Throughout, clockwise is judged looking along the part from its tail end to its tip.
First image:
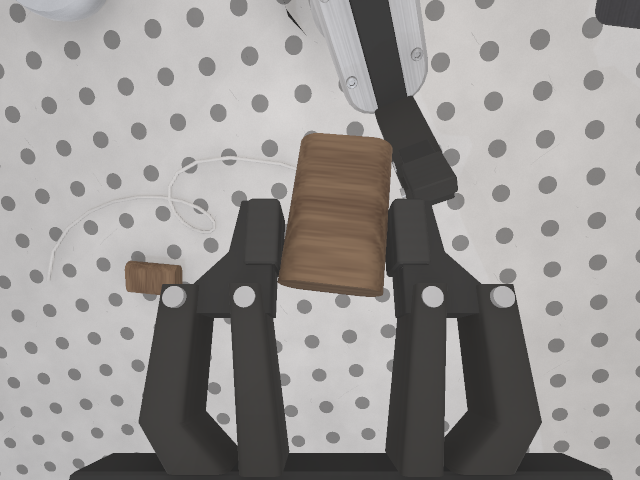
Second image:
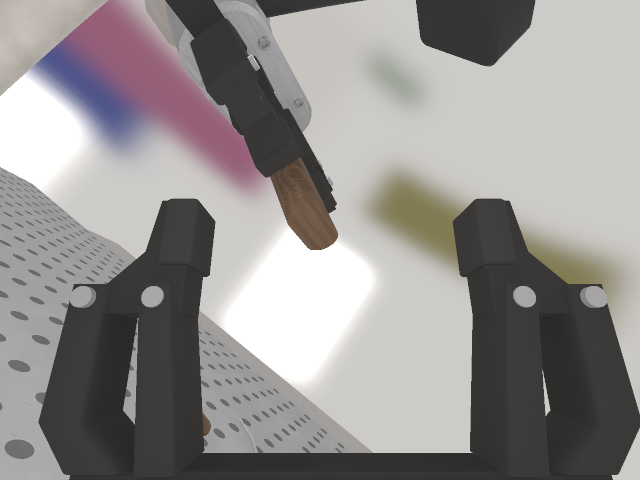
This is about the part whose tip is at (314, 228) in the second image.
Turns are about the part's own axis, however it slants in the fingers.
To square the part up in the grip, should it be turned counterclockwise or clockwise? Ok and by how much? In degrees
clockwise, 3 degrees
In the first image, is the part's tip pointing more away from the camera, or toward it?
away
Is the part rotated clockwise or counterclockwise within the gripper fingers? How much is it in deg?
counterclockwise, 3 degrees
